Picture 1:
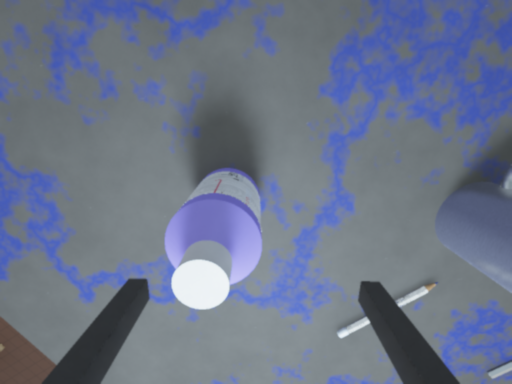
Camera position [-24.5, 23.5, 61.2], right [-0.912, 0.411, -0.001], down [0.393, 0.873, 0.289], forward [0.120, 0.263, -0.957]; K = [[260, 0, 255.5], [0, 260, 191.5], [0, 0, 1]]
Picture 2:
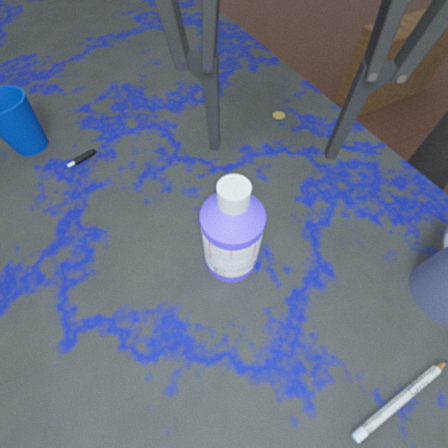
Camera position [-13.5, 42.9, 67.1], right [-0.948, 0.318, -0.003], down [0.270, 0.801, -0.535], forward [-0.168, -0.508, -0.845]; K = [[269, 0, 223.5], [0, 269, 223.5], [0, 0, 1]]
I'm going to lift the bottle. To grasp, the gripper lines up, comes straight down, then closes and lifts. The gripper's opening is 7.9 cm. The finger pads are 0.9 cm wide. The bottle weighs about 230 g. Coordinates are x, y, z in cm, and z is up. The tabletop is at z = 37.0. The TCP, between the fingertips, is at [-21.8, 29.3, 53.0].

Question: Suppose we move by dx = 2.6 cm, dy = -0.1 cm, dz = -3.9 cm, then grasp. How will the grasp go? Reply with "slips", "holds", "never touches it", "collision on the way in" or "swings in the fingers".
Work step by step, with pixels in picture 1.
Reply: Open fingertips: [135, 256] and [284, 258]
Their height above the table: 12.0 cm
Way in: clear.
The fingers overlap it by 1.4 cm from their tips.
Width at the pads: 2.6 cm
Once gripped, the pads press on it about 10° from head-on.
Weight: about 230 g
Center of mass: [221, 221], 0.7 cm horizontally from the middle of where it's gripped
The pads can hold that.
Answer: holds

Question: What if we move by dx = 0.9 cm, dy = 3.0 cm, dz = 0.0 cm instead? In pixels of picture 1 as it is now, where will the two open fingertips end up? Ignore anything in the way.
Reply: [167, 353] and [360, 355]

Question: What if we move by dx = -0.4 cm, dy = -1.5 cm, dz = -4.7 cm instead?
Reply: [175, 207] and [324, 208]
